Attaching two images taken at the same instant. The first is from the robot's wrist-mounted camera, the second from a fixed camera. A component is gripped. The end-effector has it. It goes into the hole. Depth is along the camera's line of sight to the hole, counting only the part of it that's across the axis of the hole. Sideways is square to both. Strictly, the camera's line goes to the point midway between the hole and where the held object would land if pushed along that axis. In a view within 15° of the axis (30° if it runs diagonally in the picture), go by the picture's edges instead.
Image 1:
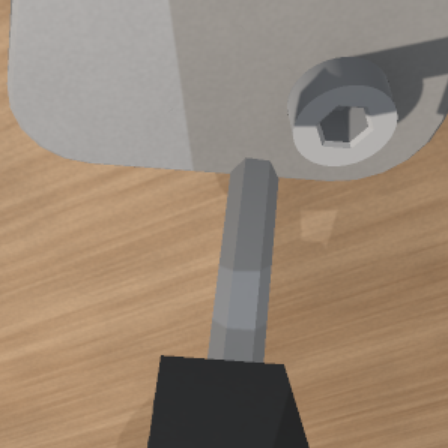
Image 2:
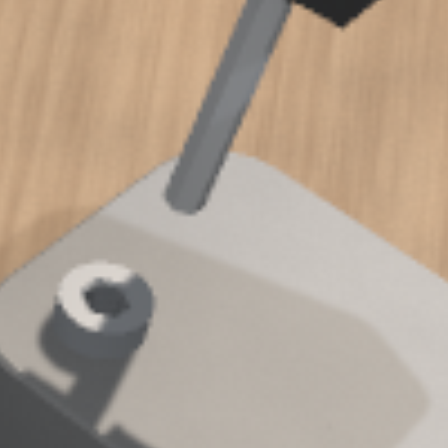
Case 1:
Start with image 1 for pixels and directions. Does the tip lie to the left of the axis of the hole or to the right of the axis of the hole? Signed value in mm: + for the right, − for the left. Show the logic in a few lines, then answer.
Tip at (254, 173), hole at (344, 127)
Gap along the axis ≈ 10.0 mm
Pushed straight in, it lands at (245, 118)
Its miss has a component of 95.5 px to the left
Scale that way ≈ 8.24 px/mm
Offset = 95.5 / 8.24 = 11.6 mm
Answer: -11.6
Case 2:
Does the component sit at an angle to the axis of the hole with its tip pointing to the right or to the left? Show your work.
Tip at (254, 173)
20 mm back along its center line: (242, 295)
If it were straight, that would be at (275, 299)
The difference has a component of 31.3 px to the left
At about 9.44 px/mm, that's 31.3 / 9.44 = 3.3 mm
Its tail end leans asin(3.3 / 20) = 9° that way, so its tip points to the right
Answer: right
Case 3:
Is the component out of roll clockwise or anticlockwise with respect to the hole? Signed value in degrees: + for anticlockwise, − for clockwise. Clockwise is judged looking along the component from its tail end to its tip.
5
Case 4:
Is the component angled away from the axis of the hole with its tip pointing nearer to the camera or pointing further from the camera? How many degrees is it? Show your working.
Tip at (254, 173)
20 mm back along its center line: (242, 295)
If it were straight, that would be at (275, 299)
The difference has a component of 9.5 px nearer to the camera
At about 6.05 px/mm, that's 9.5 / 6.05 = 1.6 mm
Its tail end leans asin(1.6 / 20) = 5° that way, so its tip points further from the camera
Answer: further, 5°
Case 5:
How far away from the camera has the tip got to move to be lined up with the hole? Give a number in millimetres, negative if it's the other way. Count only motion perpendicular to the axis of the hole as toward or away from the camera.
5.4
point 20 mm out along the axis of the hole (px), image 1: (373, 241)
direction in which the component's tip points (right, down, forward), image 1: [0.17, -0.78, 0.60]
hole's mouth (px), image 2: (106, 297)
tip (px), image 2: (182, 203)
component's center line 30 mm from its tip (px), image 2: (258, 27)
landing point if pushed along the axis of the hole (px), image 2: (167, 252)
